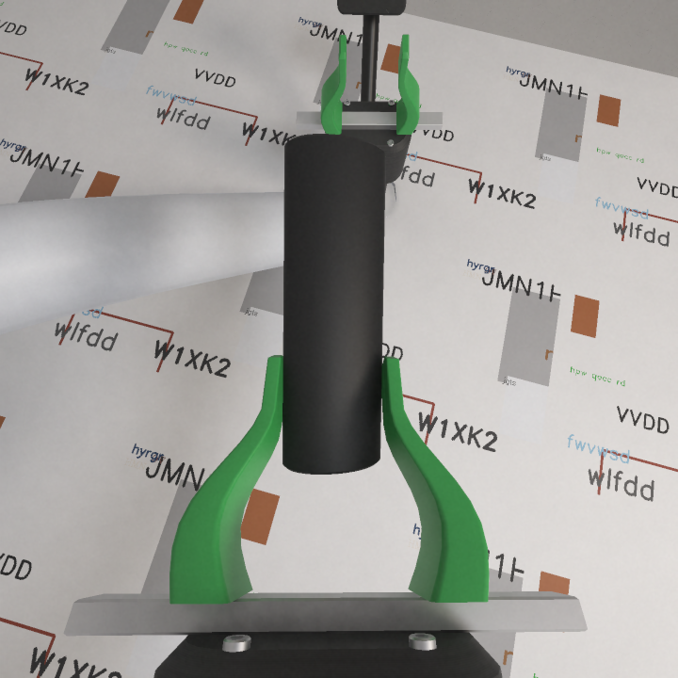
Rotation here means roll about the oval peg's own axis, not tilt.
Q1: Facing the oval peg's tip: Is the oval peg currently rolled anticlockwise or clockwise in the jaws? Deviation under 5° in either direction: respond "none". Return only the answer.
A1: anticlockwise

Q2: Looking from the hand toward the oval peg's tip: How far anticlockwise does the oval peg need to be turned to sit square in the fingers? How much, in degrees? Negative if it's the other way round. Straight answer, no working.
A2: 11.5

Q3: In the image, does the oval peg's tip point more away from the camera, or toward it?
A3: away
